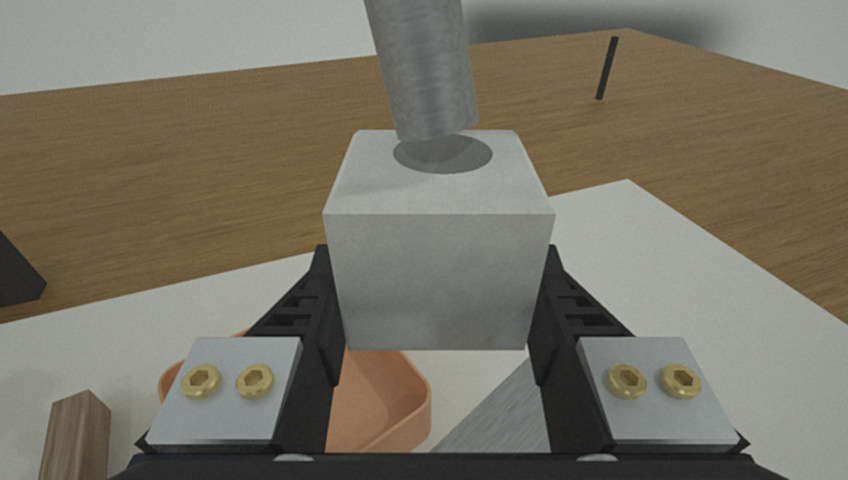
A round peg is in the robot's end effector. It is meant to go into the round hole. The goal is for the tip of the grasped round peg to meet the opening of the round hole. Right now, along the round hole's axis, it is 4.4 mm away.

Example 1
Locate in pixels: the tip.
(437, 128)
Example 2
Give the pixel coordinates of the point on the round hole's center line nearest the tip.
(443, 131)
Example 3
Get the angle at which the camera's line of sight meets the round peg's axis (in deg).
80
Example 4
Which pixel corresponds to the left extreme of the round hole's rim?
(393, 150)
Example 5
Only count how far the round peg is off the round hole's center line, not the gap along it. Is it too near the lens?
No
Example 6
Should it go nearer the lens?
Yes
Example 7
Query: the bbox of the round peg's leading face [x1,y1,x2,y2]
[397, 117, 479, 141]
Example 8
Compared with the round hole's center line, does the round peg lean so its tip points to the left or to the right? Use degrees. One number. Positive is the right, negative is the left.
13
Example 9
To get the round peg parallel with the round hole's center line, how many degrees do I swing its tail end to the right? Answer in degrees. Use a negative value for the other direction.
13
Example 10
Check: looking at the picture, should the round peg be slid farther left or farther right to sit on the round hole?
Farther right
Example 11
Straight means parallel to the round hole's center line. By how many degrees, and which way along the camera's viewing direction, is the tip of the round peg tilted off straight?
10° toward the camera
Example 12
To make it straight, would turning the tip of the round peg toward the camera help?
No
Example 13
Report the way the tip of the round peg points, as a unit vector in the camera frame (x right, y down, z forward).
[0.21, 0.87, 0.44]
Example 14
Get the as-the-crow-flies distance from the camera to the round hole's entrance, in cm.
8.7 cm
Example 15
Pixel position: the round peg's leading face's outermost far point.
(439, 120)
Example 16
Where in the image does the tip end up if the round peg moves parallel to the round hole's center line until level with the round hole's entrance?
(437, 148)
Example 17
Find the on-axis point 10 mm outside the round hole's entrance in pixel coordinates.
(443, 104)
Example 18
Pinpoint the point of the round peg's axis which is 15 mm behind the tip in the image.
(422, 51)
